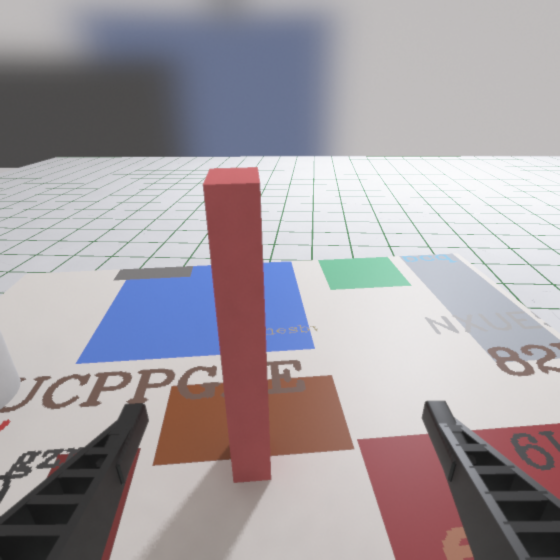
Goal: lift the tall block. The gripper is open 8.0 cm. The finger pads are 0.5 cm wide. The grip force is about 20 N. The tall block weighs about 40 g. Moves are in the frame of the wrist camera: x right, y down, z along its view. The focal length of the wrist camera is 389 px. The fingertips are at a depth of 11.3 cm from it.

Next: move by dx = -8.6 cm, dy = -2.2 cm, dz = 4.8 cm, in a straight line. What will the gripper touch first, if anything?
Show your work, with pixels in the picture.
Path of the gripper's tip: (284, 410) to (75, 317)
Height above the table: 6.1 cm to 6.1 cm
After 5.5 cm, a finger hits the tall block at (265, 355).
Answer: The tall block

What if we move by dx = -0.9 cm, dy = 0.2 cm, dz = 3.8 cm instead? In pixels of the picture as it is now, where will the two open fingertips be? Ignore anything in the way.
(157, 382) and (363, 380)

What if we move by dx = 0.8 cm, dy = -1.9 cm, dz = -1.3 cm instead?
(161, 353) and (470, 350)

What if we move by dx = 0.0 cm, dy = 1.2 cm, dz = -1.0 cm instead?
(134, 469) and (436, 466)

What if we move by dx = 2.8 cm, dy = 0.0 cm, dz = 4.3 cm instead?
(254, 375) and (454, 373)
